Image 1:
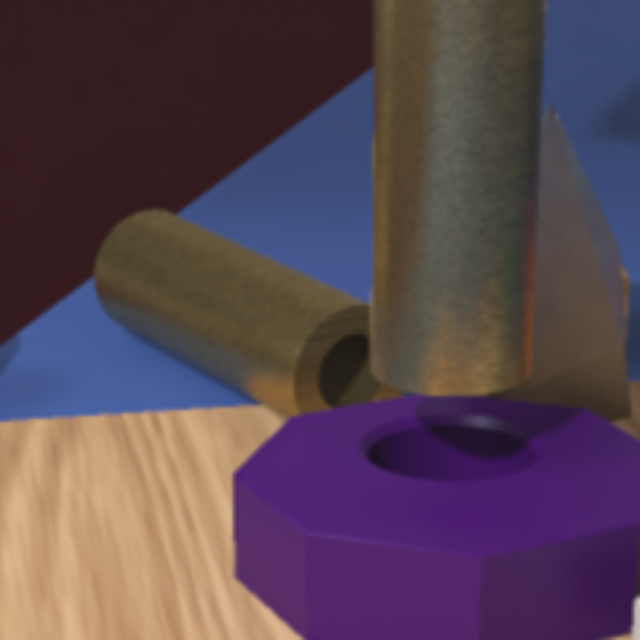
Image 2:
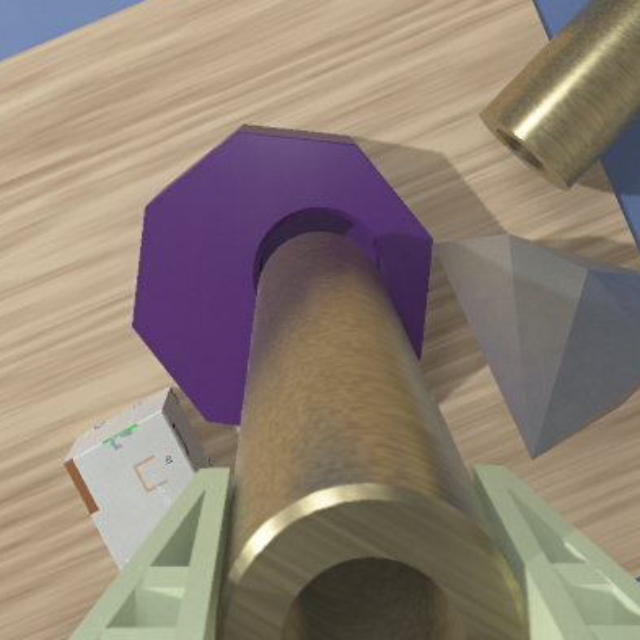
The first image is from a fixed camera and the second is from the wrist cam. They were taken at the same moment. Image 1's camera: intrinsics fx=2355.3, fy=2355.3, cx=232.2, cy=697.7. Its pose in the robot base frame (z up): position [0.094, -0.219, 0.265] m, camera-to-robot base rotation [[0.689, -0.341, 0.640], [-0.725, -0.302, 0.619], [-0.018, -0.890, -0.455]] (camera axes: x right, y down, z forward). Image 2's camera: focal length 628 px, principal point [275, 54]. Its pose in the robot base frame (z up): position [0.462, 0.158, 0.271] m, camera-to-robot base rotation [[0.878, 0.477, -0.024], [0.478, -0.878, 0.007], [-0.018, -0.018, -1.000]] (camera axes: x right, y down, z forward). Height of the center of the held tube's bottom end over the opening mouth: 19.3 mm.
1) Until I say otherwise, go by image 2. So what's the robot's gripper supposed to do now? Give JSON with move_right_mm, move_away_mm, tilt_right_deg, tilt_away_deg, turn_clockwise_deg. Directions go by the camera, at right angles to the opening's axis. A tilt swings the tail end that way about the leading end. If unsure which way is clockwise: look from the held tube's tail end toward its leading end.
{"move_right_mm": 0.8, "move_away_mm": 0.7, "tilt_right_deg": 0, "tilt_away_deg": 0, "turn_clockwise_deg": 0}
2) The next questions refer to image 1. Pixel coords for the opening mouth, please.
[451, 446]
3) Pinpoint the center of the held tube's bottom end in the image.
[450, 369]
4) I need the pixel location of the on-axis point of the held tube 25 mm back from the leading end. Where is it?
[453, 263]
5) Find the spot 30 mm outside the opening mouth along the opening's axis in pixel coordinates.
[454, 323]
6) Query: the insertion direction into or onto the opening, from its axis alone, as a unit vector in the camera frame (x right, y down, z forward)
[0.02, 0.89, 0.45]
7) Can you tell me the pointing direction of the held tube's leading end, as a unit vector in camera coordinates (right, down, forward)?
[0.02, 0.89, 0.45]
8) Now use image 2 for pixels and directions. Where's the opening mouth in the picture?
[319, 274]
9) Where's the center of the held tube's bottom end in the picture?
[320, 294]
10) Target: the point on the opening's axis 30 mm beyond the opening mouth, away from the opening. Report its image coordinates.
[325, 310]
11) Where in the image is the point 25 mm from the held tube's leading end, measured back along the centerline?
[325, 330]
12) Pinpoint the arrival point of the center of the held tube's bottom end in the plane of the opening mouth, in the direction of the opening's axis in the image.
[317, 272]
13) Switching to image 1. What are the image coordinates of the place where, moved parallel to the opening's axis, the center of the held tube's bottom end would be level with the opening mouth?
[448, 447]
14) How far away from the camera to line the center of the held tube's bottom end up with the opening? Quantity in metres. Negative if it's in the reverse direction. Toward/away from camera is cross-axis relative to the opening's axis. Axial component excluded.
0.0008
